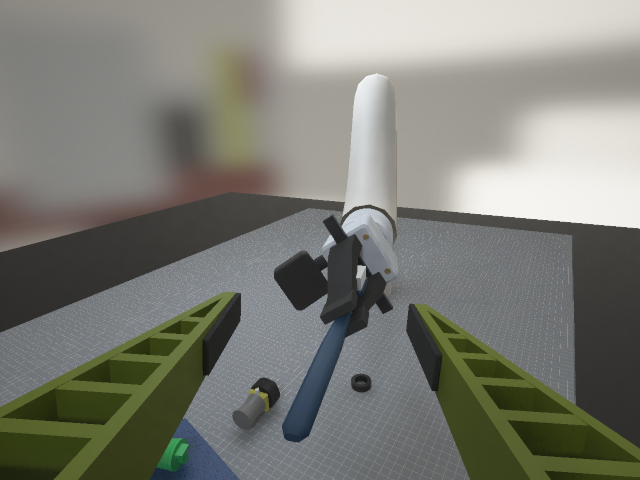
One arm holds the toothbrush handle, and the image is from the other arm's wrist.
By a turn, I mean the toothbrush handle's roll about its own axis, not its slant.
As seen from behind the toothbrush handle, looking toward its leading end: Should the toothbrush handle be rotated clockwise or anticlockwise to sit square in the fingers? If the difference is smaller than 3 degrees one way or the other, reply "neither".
Clockwise
